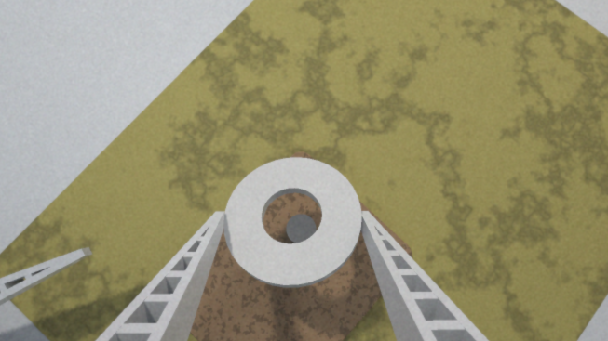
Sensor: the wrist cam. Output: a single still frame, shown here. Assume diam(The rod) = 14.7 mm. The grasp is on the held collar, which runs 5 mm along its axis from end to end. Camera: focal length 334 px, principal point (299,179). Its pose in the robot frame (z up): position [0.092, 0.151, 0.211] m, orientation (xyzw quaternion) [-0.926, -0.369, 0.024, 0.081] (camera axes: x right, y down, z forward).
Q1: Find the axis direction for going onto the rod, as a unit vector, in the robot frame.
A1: [0.00, 0.00, -1.00]

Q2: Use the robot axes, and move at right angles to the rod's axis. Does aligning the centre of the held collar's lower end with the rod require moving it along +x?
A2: yes

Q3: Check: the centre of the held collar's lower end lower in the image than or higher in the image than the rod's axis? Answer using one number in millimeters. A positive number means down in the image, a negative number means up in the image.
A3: -4.0

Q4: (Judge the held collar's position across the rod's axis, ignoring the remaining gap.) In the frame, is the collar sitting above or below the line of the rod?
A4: Above

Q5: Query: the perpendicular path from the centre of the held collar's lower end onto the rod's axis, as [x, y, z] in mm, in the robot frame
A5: [5.7, -0.1, 0.0]

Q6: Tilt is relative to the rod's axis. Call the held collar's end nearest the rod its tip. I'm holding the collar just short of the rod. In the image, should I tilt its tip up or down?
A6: Up

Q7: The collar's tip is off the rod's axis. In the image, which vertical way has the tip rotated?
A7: Down

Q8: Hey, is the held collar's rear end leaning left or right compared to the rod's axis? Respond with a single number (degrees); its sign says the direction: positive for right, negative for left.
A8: -6

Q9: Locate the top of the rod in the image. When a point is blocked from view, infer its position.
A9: (301,228)

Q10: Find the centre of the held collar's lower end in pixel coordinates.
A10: (292,219)

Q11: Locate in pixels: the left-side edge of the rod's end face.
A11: (286,228)

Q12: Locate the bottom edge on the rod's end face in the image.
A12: (301,244)

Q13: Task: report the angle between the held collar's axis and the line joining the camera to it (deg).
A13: 25

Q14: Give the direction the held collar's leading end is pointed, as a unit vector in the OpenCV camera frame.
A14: [0.09, 0.51, 0.86]

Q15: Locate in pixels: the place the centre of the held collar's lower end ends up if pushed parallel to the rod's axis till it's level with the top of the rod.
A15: (292,220)

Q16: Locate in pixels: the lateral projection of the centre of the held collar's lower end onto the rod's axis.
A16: (301,228)

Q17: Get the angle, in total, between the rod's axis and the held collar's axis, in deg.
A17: 22

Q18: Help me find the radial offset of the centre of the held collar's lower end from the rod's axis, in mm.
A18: 5.7
